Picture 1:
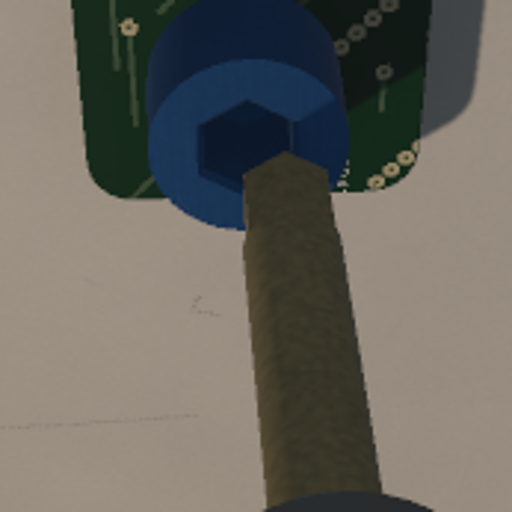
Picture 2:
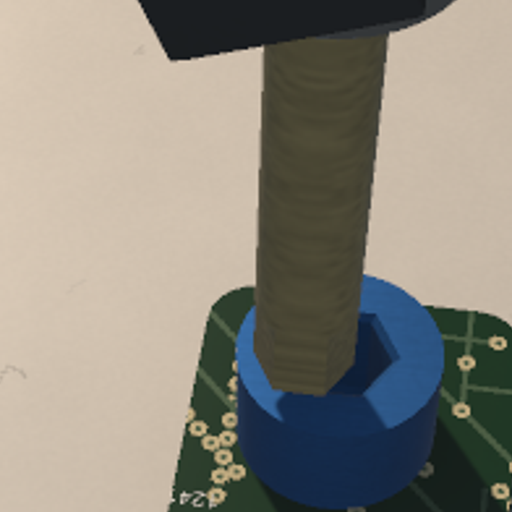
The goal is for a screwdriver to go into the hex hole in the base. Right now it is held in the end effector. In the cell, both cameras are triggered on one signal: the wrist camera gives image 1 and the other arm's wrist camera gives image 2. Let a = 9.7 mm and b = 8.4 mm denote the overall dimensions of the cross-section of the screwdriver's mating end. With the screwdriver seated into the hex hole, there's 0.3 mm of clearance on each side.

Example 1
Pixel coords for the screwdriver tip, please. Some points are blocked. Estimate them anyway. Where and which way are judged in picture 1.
(284, 188)
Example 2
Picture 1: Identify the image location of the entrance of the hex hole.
(248, 149)
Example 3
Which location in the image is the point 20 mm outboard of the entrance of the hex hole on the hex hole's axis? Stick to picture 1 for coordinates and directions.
(258, 276)
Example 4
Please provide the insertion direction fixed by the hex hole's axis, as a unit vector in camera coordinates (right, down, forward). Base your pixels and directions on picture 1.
[-0.03, -0.76, 0.65]
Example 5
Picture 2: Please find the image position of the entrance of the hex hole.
(340, 351)
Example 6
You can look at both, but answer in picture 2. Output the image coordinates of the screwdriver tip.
(303, 361)
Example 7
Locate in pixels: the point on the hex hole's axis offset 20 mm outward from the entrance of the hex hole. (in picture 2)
(349, 216)
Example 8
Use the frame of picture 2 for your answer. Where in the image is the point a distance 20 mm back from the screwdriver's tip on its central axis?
(312, 226)
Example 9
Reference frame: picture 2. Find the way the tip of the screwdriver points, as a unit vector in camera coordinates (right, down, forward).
[-0.03, 0.57, 0.82]
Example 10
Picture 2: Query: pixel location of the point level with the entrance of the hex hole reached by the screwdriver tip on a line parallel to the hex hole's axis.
(302, 376)
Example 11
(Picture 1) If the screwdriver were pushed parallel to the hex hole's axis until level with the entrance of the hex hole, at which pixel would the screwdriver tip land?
(283, 174)
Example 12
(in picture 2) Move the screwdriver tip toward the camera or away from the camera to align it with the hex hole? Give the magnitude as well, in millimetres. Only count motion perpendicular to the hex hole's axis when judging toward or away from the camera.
Away, 3.3 mm
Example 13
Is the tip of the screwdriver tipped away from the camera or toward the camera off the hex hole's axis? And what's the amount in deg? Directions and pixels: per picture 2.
Away, 1°
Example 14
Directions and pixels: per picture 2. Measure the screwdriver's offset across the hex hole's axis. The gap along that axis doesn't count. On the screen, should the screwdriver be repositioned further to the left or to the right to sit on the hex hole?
It should be repositioned further to the right.
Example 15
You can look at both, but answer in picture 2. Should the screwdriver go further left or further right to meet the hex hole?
right
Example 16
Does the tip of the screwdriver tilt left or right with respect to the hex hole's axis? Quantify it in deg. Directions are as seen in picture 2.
Left, 1°
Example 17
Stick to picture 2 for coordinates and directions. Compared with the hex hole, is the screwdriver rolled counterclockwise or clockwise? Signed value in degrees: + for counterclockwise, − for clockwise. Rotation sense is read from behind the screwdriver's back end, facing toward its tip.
0
